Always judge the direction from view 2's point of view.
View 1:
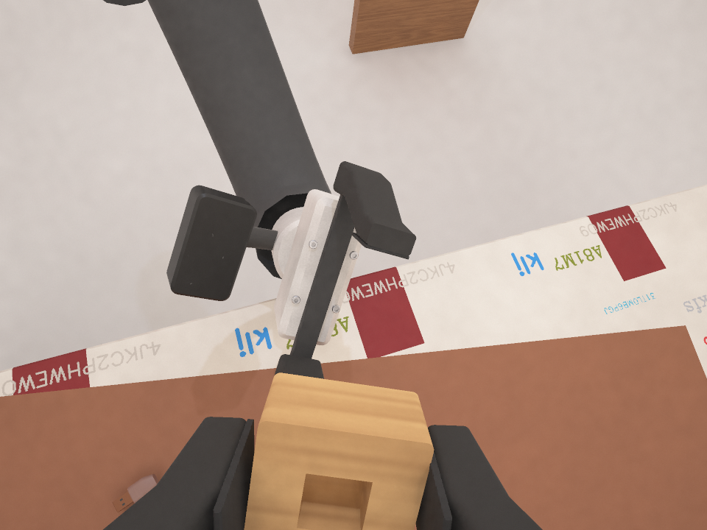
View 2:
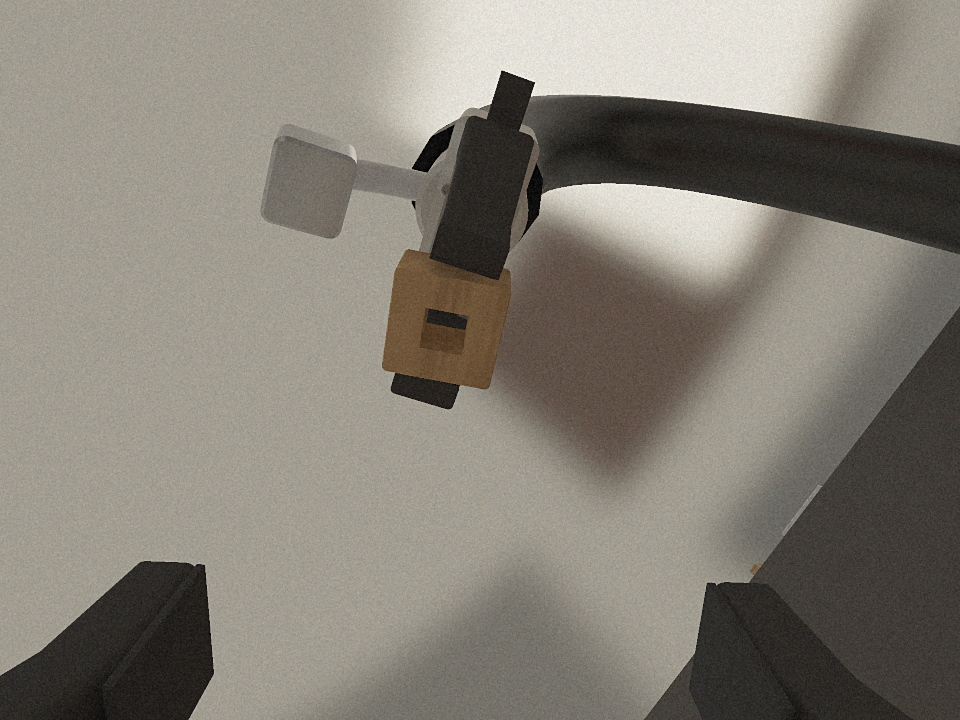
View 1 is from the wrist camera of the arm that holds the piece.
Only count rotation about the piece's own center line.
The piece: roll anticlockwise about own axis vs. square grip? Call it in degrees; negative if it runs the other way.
+7

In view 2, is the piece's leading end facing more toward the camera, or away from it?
toward

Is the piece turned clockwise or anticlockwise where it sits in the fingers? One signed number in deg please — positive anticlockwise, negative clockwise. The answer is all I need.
+7
